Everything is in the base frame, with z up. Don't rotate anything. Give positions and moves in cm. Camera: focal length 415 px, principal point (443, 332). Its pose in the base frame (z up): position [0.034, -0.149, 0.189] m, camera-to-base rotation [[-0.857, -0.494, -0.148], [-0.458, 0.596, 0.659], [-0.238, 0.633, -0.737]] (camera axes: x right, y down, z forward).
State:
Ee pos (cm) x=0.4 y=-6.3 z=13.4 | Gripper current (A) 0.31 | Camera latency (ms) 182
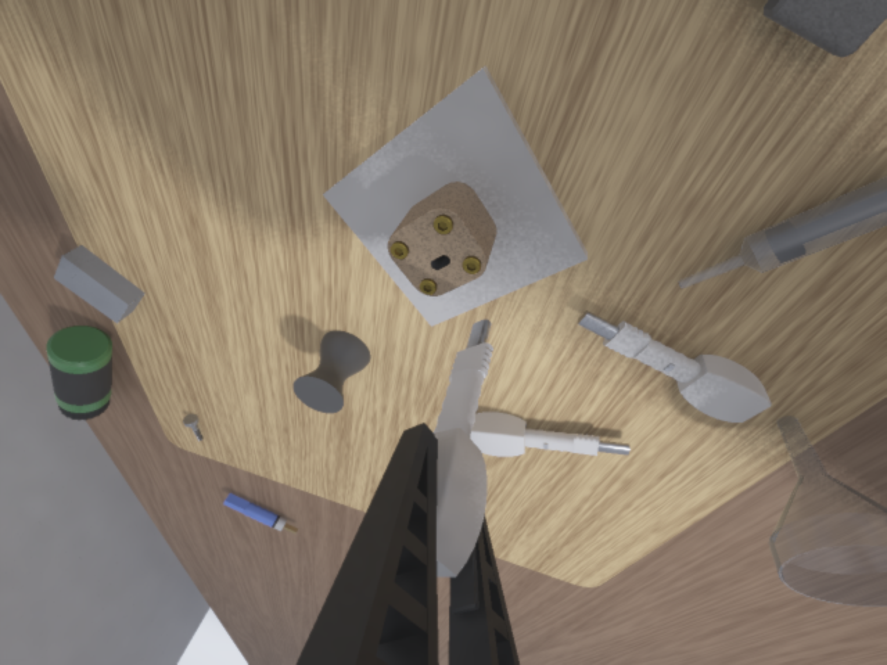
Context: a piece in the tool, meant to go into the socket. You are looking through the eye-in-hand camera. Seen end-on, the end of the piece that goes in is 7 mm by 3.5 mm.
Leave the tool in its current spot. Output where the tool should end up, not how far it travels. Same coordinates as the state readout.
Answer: x=0.4 y=-6.3 z=13.4
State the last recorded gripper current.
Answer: 0.31 A
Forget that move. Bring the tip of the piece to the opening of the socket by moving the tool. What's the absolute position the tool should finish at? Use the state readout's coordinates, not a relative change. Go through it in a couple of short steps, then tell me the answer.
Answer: Now at x=0.4 y=-6.3 z=13.4
Move by x=2.3 y=-1.0 z=-0.4
x: 0.4 + 2.3 = 2.7
y: -6.3 - 1.0 = -7.3
z: 13.4 - 0.4 = 13.0
Answer: x=2.7 y=-7.3 z=13.0
